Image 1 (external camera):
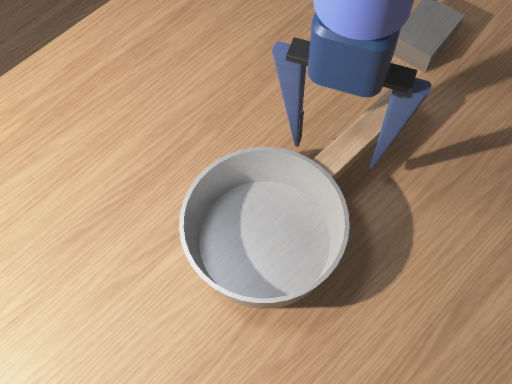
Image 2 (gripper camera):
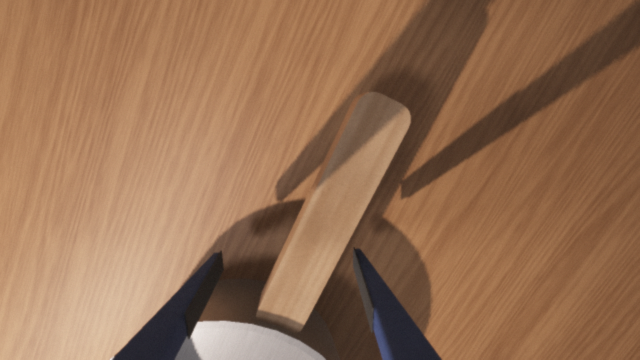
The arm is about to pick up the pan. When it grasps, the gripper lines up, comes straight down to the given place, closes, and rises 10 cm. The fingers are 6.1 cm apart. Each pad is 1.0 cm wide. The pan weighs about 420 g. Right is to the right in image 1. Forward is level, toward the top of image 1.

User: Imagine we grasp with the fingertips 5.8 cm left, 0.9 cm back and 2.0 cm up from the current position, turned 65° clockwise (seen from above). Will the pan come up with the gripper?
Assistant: No.
